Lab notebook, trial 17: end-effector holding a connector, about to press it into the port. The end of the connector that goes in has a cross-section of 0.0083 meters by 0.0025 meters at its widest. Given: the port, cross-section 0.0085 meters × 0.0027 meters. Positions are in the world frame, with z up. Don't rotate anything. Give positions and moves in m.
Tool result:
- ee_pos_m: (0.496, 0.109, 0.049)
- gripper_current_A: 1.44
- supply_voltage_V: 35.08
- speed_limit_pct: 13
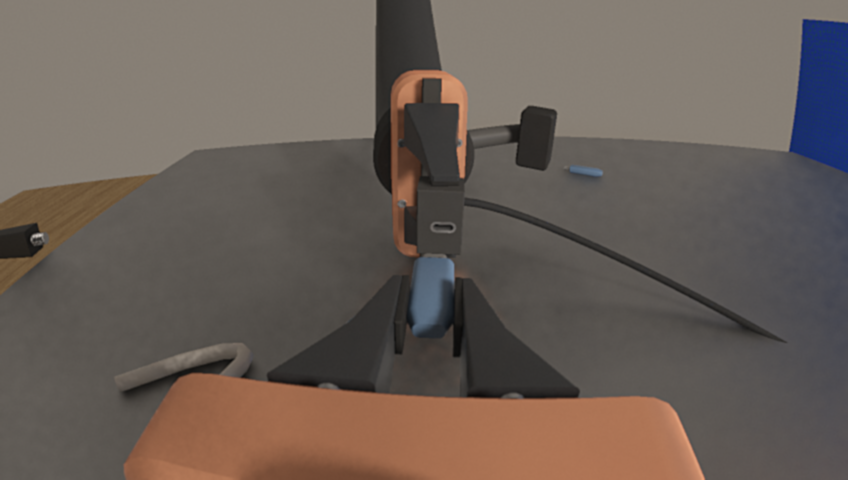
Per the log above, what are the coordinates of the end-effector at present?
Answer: (0.496, 0.109, 0.049)
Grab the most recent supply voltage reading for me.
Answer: 35.08 V
